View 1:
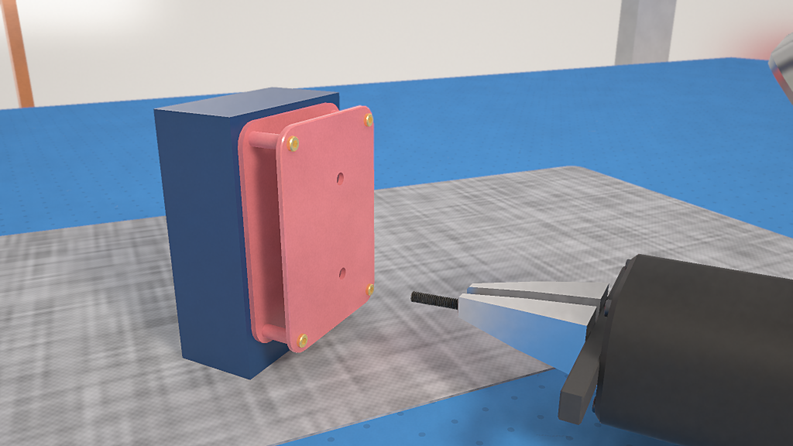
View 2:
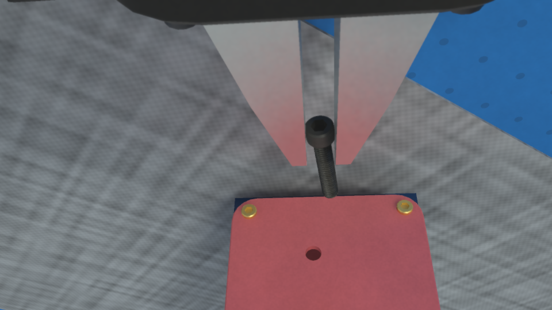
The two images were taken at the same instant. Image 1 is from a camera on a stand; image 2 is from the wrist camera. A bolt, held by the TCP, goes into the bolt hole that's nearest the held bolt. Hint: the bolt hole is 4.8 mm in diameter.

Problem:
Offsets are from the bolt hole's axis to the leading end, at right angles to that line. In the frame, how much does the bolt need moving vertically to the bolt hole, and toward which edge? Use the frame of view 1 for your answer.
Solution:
3 mm, toward the top edge
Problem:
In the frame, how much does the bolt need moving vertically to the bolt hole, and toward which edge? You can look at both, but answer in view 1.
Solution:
3 mm, toward the top edge
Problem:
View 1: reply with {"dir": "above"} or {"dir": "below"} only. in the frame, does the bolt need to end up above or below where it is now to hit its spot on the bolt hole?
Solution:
{"dir": "above"}
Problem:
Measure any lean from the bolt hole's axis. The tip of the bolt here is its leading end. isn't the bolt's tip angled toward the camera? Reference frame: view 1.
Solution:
yes
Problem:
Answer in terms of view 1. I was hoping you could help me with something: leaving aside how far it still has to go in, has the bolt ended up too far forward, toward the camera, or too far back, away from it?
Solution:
forward
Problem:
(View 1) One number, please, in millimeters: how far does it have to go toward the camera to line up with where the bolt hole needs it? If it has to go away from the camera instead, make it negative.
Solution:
-4 mm
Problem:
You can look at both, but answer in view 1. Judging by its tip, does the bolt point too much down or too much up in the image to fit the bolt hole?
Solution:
down
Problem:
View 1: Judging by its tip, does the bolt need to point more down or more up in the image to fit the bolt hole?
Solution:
up
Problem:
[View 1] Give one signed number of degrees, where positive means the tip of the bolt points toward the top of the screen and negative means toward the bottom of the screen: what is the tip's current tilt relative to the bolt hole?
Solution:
-3
